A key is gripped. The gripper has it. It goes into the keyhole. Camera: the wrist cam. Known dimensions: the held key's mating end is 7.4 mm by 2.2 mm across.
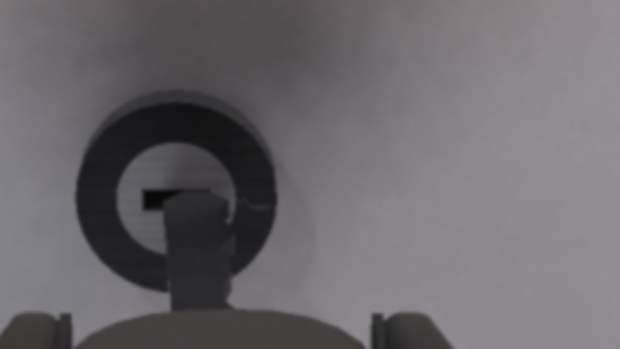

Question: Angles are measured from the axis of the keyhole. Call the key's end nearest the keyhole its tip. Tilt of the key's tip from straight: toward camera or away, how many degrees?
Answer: Toward, 2°
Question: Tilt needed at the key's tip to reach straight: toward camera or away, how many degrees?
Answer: Away, 2°
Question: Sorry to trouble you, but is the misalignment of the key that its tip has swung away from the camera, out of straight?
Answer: No
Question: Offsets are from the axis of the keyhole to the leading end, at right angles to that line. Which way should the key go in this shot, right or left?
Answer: It should go left.
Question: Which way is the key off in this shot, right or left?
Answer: It's off to the right.
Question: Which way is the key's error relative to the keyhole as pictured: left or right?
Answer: Right
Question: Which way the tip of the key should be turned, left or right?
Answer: It should be turned to the right.
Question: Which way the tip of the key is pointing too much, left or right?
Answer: It points too much to the left.
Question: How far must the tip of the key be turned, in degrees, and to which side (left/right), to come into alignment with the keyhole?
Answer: 4 degrees, right
